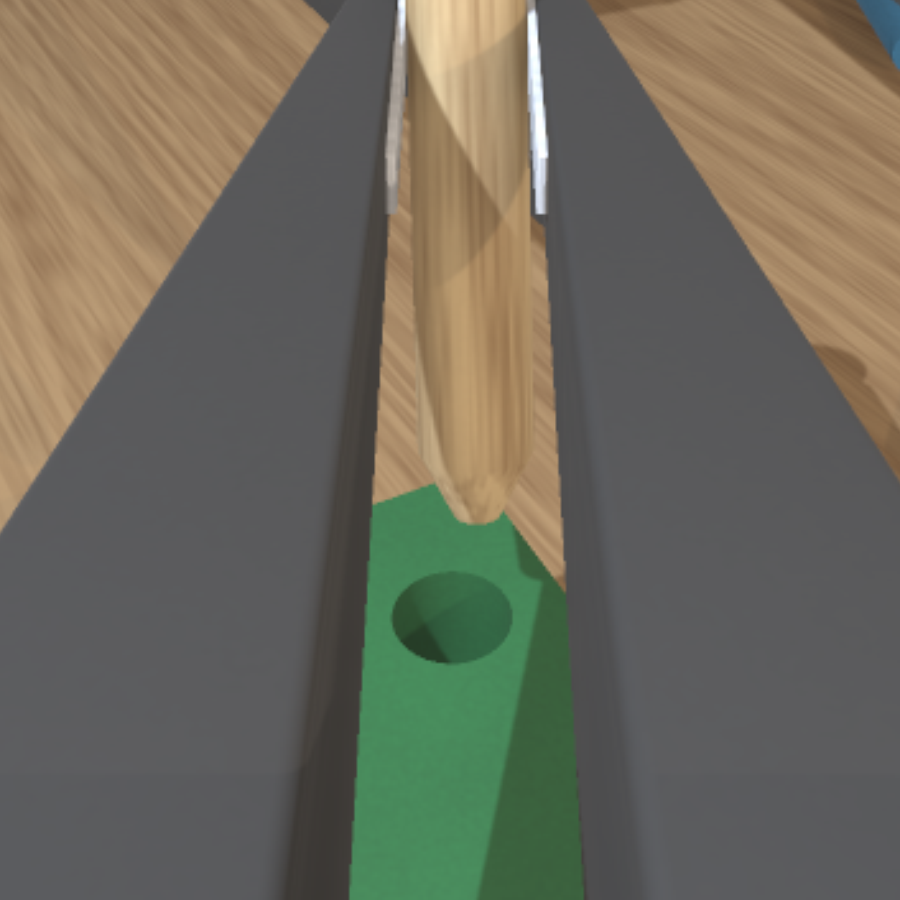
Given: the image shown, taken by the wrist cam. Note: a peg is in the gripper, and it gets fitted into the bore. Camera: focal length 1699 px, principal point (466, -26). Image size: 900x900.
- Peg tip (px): (477, 513)
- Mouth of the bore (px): (452, 616)
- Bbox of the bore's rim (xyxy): [391, 571, 512, 663]
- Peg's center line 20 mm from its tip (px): (472, 301)
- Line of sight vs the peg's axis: 64°
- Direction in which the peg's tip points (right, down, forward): [0.02, 0.99, 0.15]
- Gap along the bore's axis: 13.5 mm
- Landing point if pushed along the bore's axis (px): (477, 624)
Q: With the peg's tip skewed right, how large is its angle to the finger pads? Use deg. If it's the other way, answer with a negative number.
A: 1
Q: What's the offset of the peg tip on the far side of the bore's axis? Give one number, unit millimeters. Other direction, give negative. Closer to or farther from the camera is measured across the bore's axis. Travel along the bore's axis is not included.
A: -1.0
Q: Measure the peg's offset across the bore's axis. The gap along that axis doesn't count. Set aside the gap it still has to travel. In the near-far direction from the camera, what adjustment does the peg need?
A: Move it farther from the camera.
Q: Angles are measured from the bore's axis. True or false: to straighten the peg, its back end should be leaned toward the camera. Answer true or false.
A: true
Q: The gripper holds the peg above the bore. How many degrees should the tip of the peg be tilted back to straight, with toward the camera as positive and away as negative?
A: -17°
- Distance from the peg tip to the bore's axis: 2.6 mm
